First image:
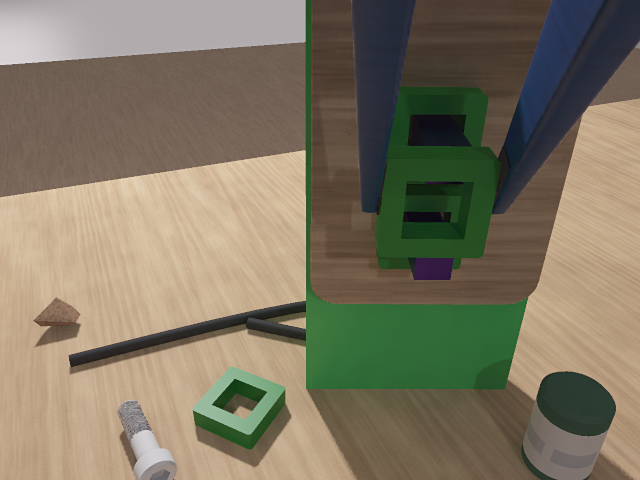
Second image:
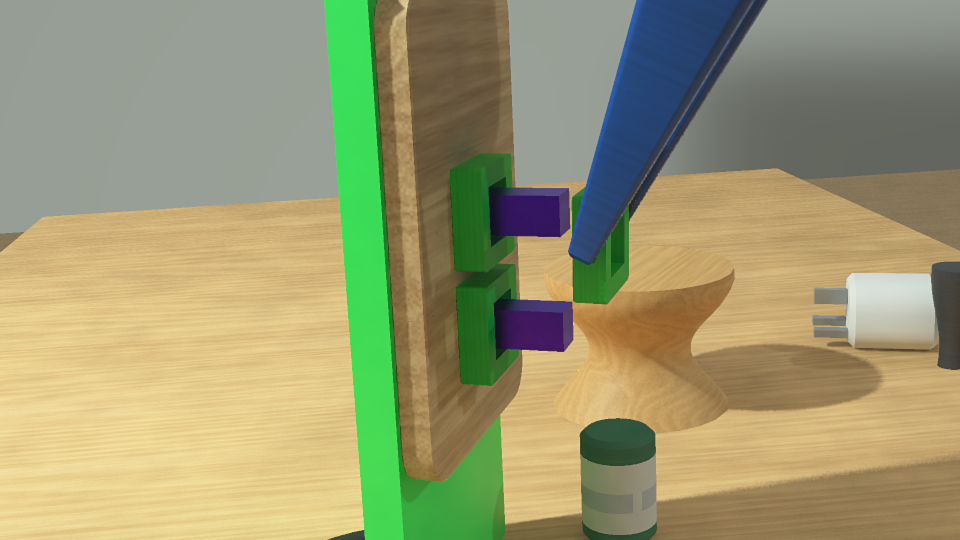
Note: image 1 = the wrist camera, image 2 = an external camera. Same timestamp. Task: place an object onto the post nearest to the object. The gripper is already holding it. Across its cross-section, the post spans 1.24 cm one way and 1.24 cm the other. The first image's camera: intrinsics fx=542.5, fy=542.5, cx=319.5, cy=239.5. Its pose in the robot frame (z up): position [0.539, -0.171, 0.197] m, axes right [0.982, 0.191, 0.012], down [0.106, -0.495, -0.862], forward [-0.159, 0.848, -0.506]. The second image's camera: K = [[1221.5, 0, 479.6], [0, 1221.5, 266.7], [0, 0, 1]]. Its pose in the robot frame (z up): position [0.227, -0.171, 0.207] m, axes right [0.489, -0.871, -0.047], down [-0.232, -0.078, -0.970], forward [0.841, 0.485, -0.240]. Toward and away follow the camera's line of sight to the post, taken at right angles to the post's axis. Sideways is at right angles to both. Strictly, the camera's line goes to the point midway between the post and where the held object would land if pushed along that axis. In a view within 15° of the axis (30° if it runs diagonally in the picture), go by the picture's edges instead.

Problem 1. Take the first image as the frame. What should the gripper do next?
Move the object 8.4 mm to the right and 2.7 mm nearer to the camera. Then slide it straight on.
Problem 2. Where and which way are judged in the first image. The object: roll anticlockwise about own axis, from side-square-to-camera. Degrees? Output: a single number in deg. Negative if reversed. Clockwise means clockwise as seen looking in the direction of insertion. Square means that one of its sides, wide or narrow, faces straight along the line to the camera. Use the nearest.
-25
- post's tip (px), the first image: [448, 165]
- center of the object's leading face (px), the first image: [430, 195]
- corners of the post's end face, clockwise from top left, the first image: [430, 145], [472, 145], [465, 184], [425, 184]
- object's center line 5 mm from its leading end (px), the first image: [433, 203]
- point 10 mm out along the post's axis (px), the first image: [455, 178]
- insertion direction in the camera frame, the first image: [-0.01, -0.51, 0.86]
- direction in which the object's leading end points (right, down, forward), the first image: [0.00, -0.52, 0.85]
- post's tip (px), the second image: [564, 212]
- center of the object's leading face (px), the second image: [585, 238]
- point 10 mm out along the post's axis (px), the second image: [597, 213]
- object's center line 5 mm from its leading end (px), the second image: [601, 239]
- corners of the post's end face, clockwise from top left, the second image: [559, 195], [569, 188], [570, 228], [560, 237]
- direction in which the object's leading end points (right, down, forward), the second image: [-0.95, -0.05, 0.31]
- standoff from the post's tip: 7.4 mm
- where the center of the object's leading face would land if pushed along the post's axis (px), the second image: [560, 238]
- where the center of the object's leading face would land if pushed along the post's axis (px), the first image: [426, 184]
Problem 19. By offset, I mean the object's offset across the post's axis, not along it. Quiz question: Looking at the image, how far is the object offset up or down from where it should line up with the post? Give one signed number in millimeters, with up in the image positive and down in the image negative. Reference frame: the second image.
-7.6 mm
